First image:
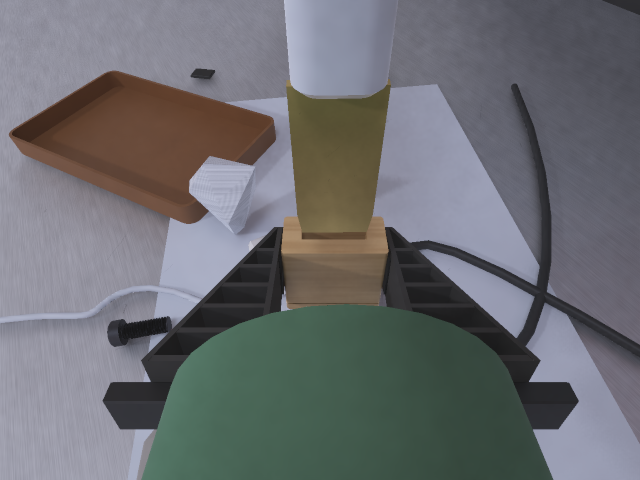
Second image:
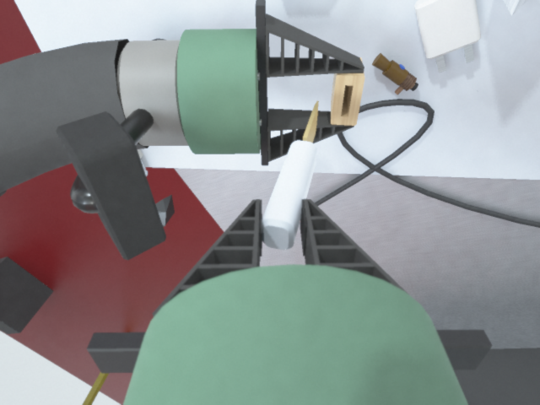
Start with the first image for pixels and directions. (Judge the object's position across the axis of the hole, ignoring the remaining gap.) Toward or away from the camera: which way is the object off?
Toward the camera

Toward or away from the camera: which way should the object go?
Away from the camera

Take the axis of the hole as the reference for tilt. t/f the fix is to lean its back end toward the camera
false
